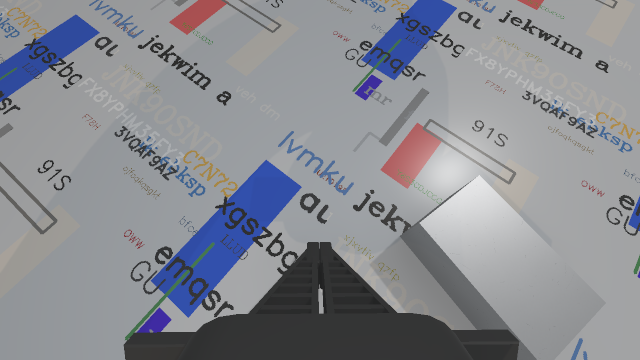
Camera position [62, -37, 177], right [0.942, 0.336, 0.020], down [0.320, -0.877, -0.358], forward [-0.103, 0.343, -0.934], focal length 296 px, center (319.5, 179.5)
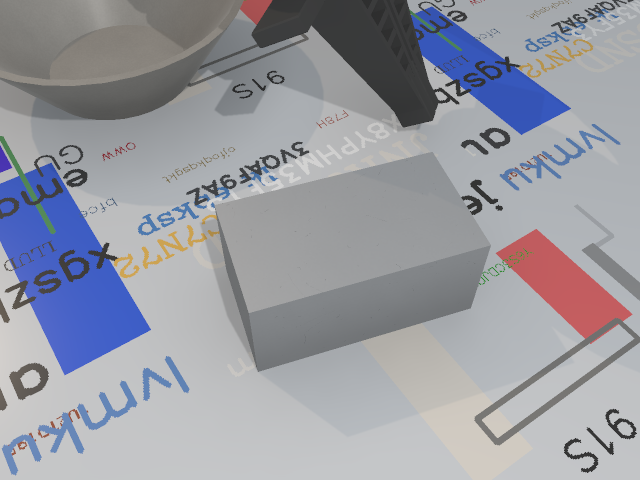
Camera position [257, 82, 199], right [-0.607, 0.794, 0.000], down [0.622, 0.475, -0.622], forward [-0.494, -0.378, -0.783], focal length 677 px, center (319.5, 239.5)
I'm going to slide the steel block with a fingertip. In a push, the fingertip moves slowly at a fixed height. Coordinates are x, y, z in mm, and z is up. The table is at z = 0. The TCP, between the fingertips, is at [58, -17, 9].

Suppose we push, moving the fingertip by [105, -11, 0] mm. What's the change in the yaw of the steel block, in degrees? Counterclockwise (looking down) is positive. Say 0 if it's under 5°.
13

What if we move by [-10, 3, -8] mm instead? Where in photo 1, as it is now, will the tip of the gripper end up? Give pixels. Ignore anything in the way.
[304, 244]

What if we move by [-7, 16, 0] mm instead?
[317, 223]
